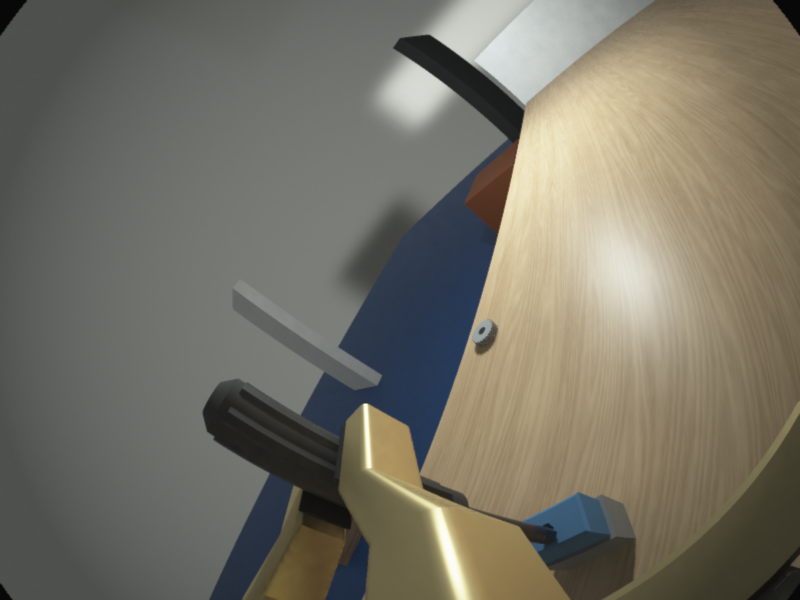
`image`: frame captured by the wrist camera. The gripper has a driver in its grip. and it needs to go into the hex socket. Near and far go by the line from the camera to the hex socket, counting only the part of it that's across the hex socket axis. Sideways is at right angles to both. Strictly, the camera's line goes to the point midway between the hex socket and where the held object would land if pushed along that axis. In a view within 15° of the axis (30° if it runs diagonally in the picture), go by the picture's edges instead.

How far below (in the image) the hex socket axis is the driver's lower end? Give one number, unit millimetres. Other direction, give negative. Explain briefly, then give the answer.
Tip at x=550, y=536, hex socket at x=546, y=531
Gap along the axis ≈ 1.6 mm
Pushed straight in, it lands at x=552, y=536
Its miss has a component of 4.6 px down in the image
Scale that way ≈ 2.23 px/mm
Offset = 4.6 / 2.23 = 2.1 mm
So: +2.1

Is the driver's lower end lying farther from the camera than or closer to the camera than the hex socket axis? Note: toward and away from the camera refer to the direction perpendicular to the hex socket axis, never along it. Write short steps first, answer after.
Tip at x=550, y=536, hex socket at x=546, y=531
Gap along the axis ≈ 1.6 mm
Pushed straight in, it lands at x=552, y=536
Its miss has a component of 7.3 px closer to the camera
Scale that way ≈ 1.92 px/mm
Offset = 7.3 / 1.92 = 3.8 mm
So: Closer

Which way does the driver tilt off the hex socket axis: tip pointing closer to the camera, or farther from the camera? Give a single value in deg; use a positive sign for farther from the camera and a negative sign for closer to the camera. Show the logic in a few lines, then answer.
If it were straight, the driver would be seen about 29° from end-on
It's seen about 30° from end-on
Its tail end leans 30 - 29 = 1° farther from the camera, so its tip points closer to the camera
So: -1
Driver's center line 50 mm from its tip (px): x=474, y=520
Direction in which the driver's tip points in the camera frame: [0.78, 0.57, 0.26]
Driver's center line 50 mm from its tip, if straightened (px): x=474, y=521
